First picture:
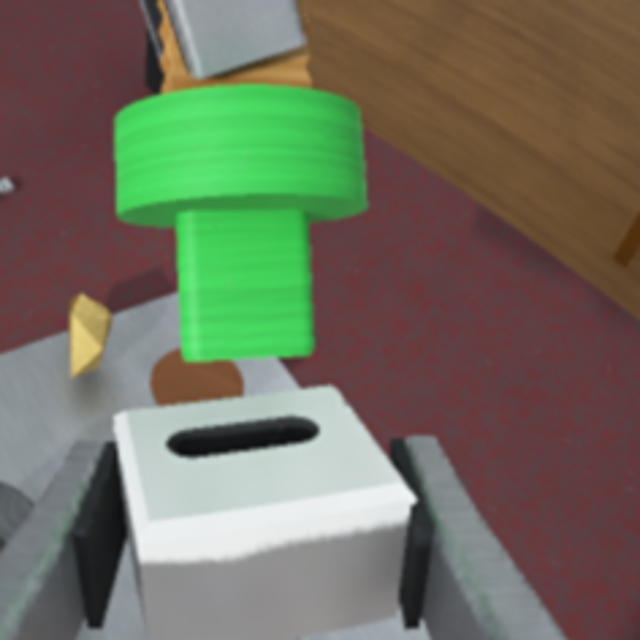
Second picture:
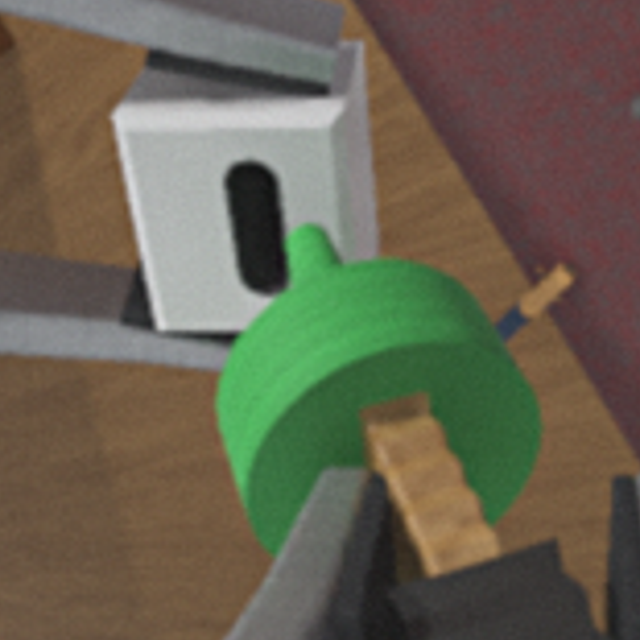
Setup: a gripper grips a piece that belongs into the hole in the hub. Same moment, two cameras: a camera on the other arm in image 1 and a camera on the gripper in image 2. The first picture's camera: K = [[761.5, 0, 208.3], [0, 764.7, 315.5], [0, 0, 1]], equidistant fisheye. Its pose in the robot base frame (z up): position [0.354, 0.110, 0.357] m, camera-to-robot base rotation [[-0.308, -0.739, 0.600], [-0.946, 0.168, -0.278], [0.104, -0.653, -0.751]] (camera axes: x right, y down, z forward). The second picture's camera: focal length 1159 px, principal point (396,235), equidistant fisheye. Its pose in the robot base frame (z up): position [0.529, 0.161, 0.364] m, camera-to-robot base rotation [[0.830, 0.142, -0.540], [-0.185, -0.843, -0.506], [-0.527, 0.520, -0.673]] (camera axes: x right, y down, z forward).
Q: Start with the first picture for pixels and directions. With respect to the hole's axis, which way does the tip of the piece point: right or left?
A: Right

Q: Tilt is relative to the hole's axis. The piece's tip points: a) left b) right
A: b

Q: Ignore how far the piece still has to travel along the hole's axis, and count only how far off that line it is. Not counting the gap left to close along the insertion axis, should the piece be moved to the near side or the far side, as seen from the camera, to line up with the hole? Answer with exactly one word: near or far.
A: near

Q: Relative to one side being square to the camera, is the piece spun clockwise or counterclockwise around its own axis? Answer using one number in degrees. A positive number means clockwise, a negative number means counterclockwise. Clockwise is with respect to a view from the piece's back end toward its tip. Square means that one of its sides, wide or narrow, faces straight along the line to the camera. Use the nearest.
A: -13.4

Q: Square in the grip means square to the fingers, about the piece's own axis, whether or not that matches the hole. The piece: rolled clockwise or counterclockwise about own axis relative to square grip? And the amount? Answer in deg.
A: Clockwise, 0.8 degrees

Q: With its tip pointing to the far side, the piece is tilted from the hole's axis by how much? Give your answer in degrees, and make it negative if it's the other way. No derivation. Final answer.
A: -23.5

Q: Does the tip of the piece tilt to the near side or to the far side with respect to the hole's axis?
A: Near side

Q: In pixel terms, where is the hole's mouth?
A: (244,436)

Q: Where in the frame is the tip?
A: (249,357)

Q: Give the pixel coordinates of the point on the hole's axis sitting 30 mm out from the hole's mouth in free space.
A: (242,262)

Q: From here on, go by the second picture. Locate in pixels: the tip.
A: (312,282)

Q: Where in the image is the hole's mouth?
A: (258,230)

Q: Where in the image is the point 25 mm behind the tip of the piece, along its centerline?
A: (360,389)

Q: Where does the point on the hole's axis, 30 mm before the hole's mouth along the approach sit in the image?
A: (218,349)

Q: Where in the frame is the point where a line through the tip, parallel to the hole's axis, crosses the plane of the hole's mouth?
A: (320,248)

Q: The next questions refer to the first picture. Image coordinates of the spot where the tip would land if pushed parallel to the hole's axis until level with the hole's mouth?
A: (249,405)
